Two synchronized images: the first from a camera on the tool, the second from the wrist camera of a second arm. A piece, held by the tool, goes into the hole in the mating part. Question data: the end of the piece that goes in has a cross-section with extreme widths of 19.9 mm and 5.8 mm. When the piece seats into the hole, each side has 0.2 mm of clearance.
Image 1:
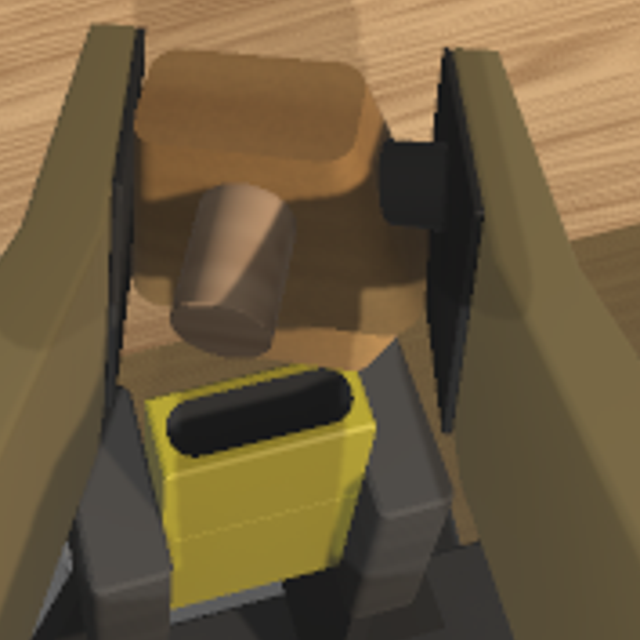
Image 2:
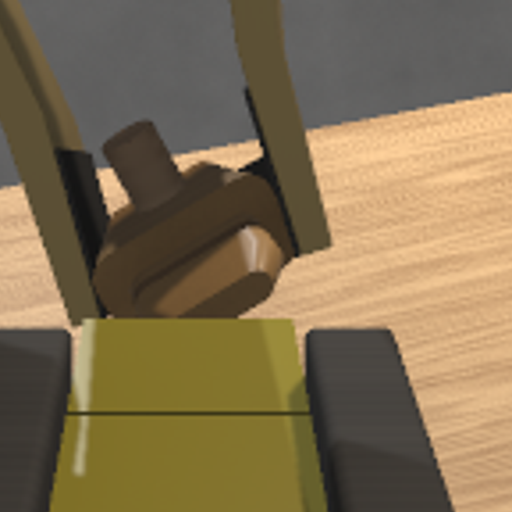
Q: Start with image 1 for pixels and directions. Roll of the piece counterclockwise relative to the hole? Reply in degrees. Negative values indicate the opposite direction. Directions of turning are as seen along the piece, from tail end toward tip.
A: -28

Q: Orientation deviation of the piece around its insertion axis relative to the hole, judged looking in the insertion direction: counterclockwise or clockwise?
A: clockwise

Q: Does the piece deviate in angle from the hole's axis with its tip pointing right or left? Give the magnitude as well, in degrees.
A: Right, 12°

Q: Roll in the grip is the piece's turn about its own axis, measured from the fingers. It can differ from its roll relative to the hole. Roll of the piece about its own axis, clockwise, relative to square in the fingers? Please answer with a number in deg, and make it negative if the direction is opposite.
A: +10

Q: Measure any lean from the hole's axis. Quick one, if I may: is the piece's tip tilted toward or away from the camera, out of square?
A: Toward

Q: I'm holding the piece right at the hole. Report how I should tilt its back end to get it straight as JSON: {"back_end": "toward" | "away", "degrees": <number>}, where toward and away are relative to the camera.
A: {"back_end": "toward", "degrees": 2}

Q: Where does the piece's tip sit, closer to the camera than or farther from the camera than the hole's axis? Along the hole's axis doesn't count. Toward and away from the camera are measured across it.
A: Farther

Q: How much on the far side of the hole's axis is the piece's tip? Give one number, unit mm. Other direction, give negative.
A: +2.6
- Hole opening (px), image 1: (260, 411)
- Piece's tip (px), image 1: (303, 344)
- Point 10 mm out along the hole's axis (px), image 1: (266, 369)
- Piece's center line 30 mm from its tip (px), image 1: (263, 168)
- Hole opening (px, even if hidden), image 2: (188, 352)
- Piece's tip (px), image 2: (221, 308)
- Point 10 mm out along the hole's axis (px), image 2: (188, 308)
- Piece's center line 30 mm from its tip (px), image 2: (181, 232)
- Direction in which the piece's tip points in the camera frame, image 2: [0.17, 0.11, -0.98]
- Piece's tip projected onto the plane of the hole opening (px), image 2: (224, 359)
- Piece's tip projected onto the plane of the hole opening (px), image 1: (294, 394)

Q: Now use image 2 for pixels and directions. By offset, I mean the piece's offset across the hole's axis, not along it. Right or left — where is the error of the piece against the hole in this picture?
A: Right
